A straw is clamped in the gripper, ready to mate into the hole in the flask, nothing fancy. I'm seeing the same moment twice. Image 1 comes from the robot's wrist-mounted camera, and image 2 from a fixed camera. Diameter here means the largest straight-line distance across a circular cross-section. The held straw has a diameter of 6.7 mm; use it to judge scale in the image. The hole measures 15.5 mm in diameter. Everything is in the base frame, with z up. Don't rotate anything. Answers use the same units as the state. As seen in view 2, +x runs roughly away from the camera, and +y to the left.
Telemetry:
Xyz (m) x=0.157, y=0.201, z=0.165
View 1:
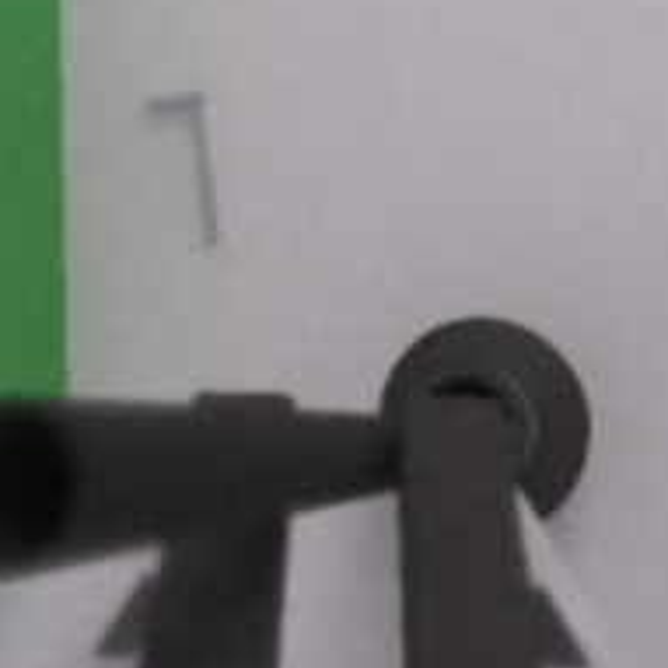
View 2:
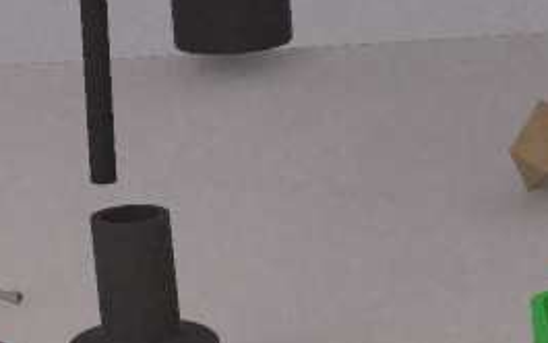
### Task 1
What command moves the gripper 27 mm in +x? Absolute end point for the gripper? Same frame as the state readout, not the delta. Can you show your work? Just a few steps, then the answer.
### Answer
Now at x=0.157, y=0.201, z=0.165
Move by x=0.027, y=0.000, z=0.000
x: 0.157 + 0.027 = 0.184
y: 0.201 + 0.000 = 0.201
z: 0.165 + 0.000 = 0.165
Answer: x=0.184, y=0.201, z=0.165
